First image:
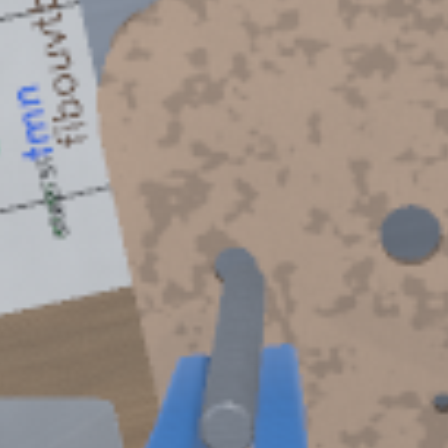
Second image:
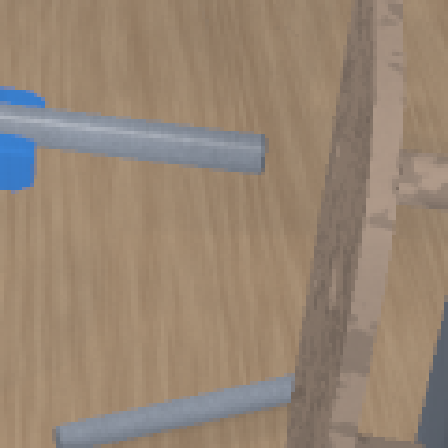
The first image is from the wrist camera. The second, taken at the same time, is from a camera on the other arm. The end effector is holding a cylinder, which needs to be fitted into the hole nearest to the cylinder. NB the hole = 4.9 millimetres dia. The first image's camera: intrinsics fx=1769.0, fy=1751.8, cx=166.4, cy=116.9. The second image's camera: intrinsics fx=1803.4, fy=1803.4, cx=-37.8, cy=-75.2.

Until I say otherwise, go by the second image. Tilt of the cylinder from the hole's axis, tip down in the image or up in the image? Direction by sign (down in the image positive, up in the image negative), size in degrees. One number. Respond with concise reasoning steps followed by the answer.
Tip at [265, 155]
20 mm back along its center line: [92, 133]
If it were straight, that would be at [92, 133]
The difference has a component of 0.5 px down in the image
At about 8.62 px/mm, that's 0.5 / 8.62 = 0.1 mm
Its rear end leans asin(0.1 / 20) = 0° that way
So: 0
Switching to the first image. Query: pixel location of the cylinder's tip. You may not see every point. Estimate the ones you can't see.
[244, 283]
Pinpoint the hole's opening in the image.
[235, 268]
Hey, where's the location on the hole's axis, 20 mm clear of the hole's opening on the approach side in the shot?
[228, 316]
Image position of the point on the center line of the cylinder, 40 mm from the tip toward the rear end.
[231, 401]
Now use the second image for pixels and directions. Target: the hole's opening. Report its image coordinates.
[337, 157]
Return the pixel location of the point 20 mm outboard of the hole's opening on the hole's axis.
[163, 135]
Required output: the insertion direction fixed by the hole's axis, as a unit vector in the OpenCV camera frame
[0.98, 0.11, -0.15]
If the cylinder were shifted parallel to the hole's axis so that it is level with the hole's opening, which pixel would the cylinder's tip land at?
[337, 164]
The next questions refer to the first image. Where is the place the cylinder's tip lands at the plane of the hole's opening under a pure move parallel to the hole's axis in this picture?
[247, 265]
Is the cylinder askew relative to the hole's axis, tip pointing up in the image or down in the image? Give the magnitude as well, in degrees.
0°
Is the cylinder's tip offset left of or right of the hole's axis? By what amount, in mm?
Right, 1.3 mm
